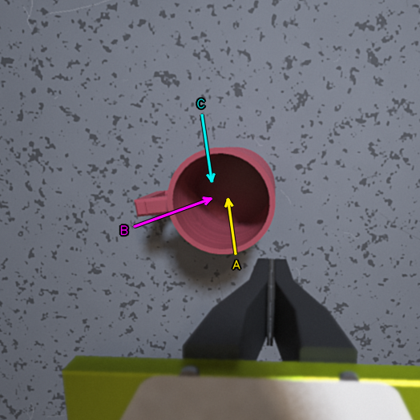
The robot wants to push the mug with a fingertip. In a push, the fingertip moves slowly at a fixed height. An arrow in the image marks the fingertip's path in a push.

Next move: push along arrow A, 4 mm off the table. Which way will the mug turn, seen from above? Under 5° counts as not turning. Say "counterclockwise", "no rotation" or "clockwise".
no rotation
